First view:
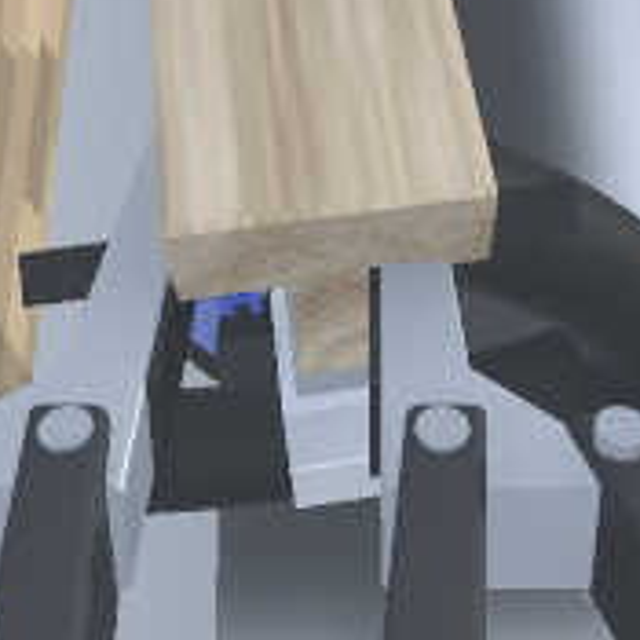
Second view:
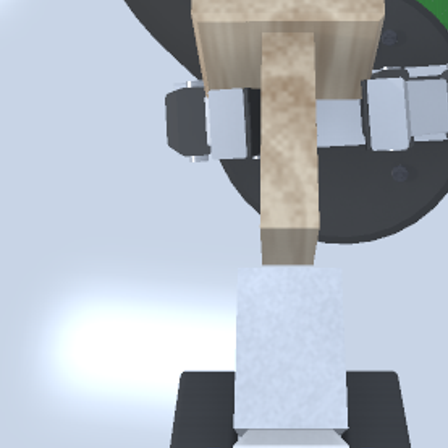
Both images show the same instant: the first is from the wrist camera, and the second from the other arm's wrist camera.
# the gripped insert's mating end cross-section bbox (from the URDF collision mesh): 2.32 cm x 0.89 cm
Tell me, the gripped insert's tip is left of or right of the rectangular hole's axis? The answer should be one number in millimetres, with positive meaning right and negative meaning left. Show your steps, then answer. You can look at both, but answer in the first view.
Leading end at (324, 285), rectangular hole at (325, 302)
Gap along the axis ≈ 6.8 mm
Pushed straight in, it lands at (325, 307)
Its miss has a component of 0.5 px left
Scale that way ≈ 7.34 px/mm
Offset = 0.5 / 7.34 = 0.1 mm
Final answer: -0.1
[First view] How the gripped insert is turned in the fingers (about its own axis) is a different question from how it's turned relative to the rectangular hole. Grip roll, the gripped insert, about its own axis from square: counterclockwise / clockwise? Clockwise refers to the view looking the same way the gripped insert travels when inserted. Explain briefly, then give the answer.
Across its leading end, its midline runs from (290, 289) to (357, 280)
Square in the fingers, that would run from (290, 285) to (357, 285)
So it's rolled about 8° counterclockwise
Final answer: counterclockwise
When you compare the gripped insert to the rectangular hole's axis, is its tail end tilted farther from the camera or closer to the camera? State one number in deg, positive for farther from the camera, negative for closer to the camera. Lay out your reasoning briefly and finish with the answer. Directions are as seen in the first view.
Leading end at (324, 285)
30 mm back along its center line: (316, 167)
If it were straight, that would be at (316, 167)
The difference has a component of 0.2 px farther from the camera
At about 7.65 px/mm, that's 0.2 / 7.65 = 0.0 mm
Its tail end leans asin(0.0 / 30) = 0° that way
Final answer: 0
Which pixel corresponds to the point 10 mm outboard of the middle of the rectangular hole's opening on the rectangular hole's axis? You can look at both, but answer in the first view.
(323, 268)
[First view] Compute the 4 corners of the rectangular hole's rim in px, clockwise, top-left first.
(277, 225), (351, 215), (377, 385), (296, 397)
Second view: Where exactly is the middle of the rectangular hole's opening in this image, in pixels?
(288, 290)
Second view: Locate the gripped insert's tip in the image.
(288, 248)
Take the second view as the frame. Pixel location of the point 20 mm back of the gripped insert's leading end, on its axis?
(287, 133)
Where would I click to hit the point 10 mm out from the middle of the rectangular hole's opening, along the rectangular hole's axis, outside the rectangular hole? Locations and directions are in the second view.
(287, 227)
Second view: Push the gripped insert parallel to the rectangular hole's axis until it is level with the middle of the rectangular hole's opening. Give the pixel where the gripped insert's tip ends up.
(289, 291)
